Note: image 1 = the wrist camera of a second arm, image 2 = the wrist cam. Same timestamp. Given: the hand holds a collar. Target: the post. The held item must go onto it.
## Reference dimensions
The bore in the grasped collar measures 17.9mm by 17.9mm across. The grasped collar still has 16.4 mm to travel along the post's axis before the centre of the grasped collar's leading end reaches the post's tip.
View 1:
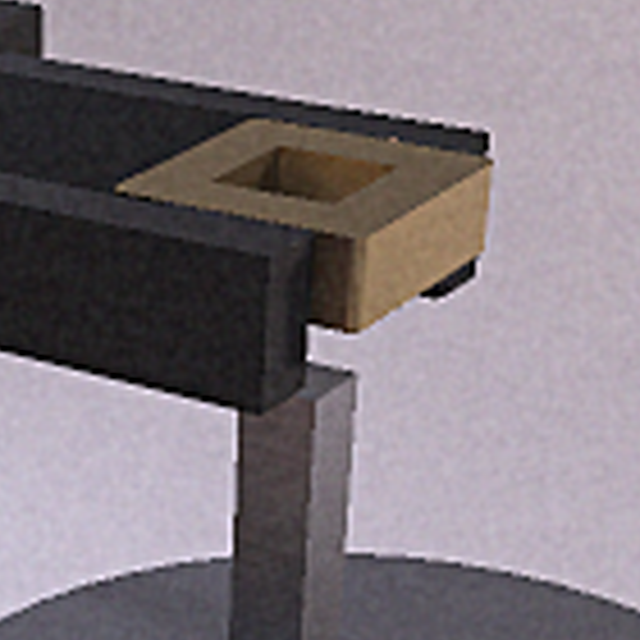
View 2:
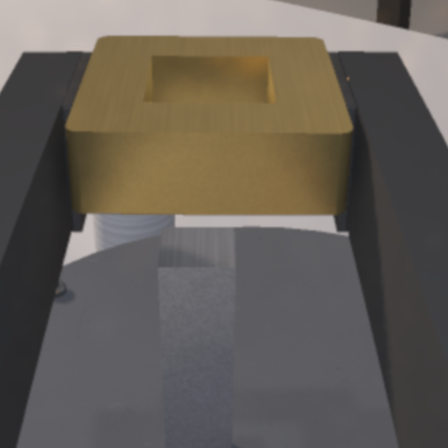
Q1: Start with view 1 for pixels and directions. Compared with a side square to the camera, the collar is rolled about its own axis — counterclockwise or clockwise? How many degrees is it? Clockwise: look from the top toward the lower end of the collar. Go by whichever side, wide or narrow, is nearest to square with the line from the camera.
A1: 28° clockwise
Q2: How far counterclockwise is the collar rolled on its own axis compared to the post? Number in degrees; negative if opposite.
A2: 0
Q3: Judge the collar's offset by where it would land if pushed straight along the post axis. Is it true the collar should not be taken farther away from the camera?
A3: No
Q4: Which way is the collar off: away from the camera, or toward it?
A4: toward
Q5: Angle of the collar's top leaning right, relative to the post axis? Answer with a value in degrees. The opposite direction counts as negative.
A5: 0
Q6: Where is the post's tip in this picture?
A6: [299, 377]
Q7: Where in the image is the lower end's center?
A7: [300, 265]
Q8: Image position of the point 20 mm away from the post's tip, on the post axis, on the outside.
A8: [307, 234]
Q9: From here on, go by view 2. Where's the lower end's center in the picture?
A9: [209, 153]
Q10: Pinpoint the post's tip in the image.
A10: [197, 246]
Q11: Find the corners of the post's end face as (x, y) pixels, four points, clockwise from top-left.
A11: [162, 226], [234, 227], [235, 267], [158, 267]
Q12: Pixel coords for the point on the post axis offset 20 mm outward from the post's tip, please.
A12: [196, 132]
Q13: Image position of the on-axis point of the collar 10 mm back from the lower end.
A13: [209, 91]
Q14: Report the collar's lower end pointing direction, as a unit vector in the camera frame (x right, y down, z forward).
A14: [-0.01, 0.92, 0.40]
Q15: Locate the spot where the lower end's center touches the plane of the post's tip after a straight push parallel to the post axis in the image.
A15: [209, 246]
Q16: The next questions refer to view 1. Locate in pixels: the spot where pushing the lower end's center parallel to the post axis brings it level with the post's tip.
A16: [293, 382]
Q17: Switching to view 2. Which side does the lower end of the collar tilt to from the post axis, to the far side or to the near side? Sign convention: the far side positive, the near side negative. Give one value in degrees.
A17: 0
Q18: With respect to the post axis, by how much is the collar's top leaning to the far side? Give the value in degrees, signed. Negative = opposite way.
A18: 0
